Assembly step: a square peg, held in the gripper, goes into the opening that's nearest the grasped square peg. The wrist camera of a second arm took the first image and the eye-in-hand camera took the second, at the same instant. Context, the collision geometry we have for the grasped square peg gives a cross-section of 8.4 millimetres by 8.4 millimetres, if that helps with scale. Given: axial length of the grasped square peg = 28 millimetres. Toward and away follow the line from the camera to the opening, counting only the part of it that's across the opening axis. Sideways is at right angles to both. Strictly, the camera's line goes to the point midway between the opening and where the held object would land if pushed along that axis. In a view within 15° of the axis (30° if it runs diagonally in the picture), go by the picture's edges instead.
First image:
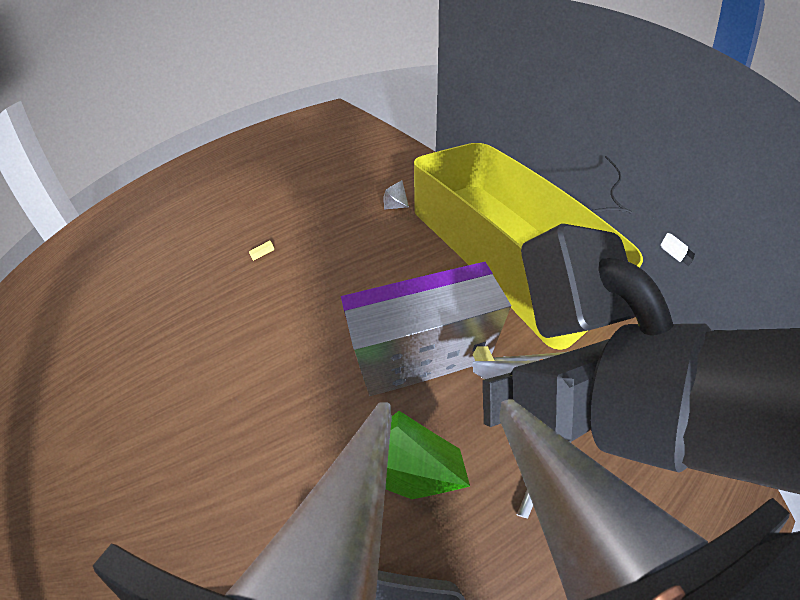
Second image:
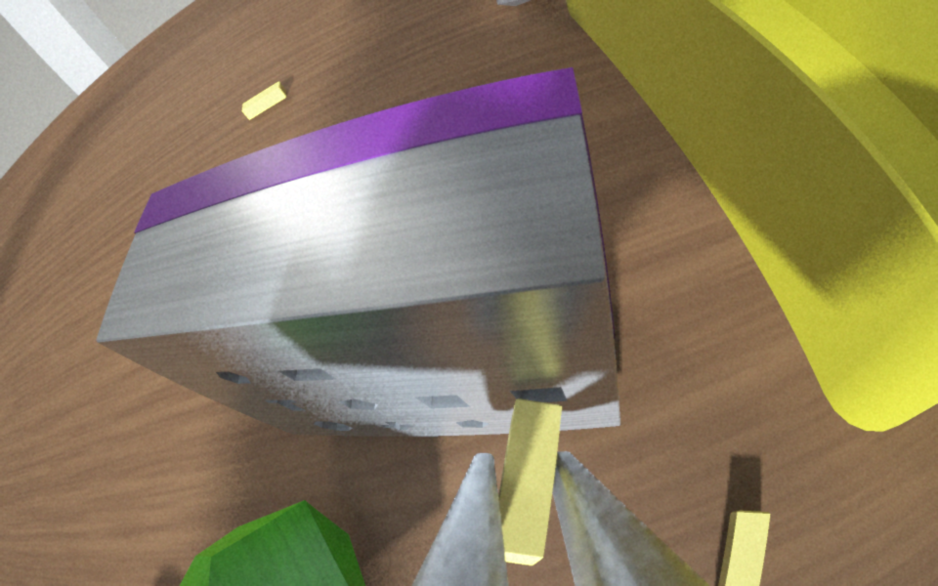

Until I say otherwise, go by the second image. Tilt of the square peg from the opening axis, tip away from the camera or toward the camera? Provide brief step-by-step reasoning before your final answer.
If it were straight, the square peg would be seen about 75° from end-on
It's seen about 64° from end-on
Its rear end leans 75 - 64 = 11° toward the camera, so its tip points away from the camera
Answer: away
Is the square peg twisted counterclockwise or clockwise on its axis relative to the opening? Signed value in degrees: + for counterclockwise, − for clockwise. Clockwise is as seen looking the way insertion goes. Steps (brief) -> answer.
Across its tip, its midline runs from [516, 407] to [555, 413]
Matched to the opening, that would run from [516, 409] to [555, 410]
So it's rolled about 18° clockwise
Answer: -18
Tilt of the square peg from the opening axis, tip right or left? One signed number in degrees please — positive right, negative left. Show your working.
Tip at [536, 410]
20 mm back along its center line: [521, 513]
If it were straight, that would be at [535, 516]
The difference has a component of 14.3 px left
At about 5.76 px/mm, that's 14.3 / 5.76 = 2.5 mm
Its rear end leans asin(2.5 / 20) = 7° that way, so its tip points right
Answer: 7
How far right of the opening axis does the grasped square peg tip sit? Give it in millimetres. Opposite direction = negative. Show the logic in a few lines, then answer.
Tip at [536, 410], opening at [539, 396]
Gap along the axis ≈ 2.7 mm
Pushed straight in, it lands at [535, 396]
Its miss has a component of 3.9 px left
Scale that way ≈ 5.26 px/mm
Offset = 3.9 / 5.26 = 0.7 mm
Answer: -0.7
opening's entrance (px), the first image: [479, 346]
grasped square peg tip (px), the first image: [479, 350]
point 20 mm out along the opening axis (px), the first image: [490, 370]
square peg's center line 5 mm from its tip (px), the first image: [482, 355]
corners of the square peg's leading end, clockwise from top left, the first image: [477, 346], [486, 346], [482, 353], [473, 353]
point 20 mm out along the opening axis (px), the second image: [540, 501]
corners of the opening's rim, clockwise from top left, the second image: [509, 390], [561, 386], [567, 400], [520, 404]
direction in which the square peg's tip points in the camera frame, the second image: [0.19, -0.77, 0.61]
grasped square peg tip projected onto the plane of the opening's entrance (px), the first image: [478, 346]
